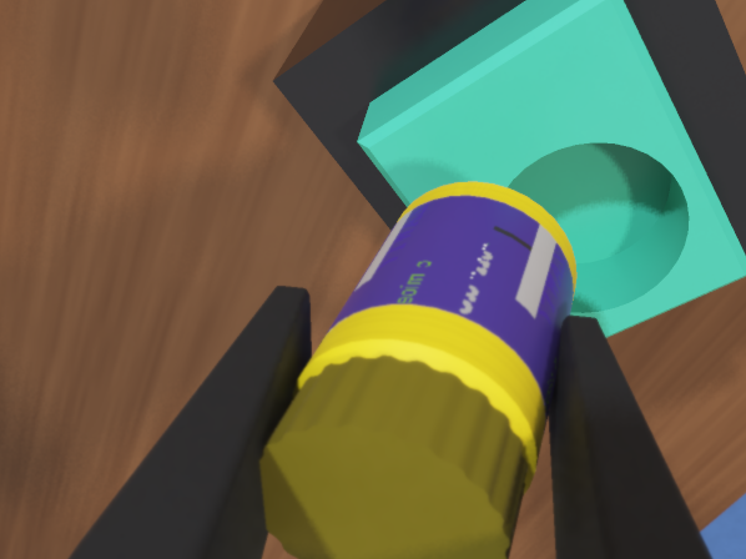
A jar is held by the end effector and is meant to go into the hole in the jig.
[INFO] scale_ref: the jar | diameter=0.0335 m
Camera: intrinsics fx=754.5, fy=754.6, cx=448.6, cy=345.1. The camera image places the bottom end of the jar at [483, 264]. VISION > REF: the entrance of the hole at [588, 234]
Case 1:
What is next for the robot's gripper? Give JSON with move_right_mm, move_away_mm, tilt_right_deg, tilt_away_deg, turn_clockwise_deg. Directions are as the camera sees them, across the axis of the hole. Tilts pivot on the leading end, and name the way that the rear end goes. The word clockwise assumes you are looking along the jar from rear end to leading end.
{"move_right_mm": 20.5, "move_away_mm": 12.5, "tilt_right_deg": 11, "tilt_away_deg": 3, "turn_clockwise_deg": 0}
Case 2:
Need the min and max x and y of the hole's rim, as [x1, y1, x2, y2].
[491, 143, 688, 312]
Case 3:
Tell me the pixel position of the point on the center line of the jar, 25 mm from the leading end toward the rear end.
[448, 349]
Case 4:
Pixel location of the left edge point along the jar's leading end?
[404, 263]
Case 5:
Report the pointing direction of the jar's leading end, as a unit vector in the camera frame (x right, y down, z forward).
[0.25, -0.60, 0.76]
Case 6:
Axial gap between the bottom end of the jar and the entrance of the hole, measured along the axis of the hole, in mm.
27 mm
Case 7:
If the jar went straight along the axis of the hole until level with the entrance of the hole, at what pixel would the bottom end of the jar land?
[484, 192]
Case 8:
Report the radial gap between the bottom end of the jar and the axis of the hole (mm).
24
